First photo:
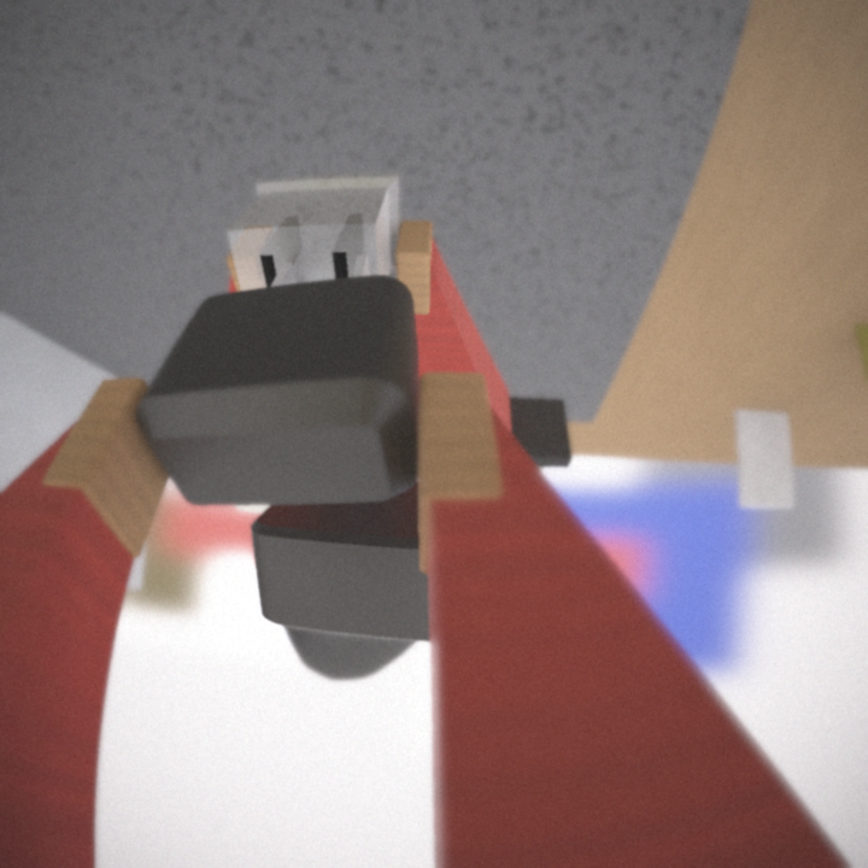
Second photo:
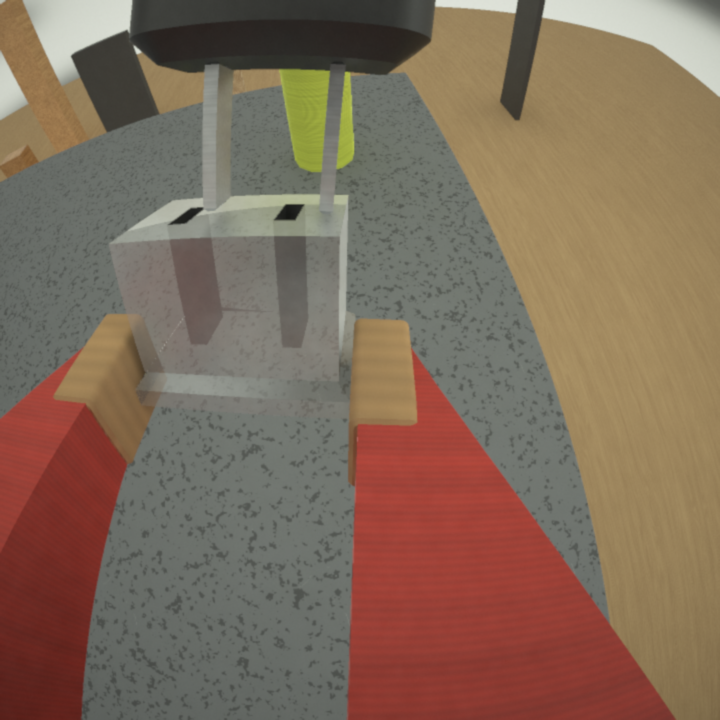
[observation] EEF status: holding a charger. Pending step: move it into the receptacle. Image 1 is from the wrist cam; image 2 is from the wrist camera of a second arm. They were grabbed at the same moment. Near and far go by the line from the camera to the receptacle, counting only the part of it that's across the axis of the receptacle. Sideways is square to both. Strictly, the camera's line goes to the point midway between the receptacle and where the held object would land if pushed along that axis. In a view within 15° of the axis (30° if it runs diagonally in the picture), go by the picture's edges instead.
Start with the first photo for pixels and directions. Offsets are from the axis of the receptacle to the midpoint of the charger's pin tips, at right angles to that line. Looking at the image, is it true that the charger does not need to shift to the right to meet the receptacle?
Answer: Yes
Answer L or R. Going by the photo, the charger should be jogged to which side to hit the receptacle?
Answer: L
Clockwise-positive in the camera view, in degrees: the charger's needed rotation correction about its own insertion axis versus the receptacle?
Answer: 4°
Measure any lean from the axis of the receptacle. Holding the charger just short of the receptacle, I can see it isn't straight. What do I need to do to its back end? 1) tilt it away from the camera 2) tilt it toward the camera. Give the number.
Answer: 1
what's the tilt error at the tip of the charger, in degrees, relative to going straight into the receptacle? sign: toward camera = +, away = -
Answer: -4°
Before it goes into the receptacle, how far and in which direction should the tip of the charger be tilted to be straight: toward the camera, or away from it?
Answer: 4° toward the camera
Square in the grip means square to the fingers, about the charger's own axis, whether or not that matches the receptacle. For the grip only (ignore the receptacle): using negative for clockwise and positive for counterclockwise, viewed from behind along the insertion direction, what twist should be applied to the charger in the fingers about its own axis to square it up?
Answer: -5°
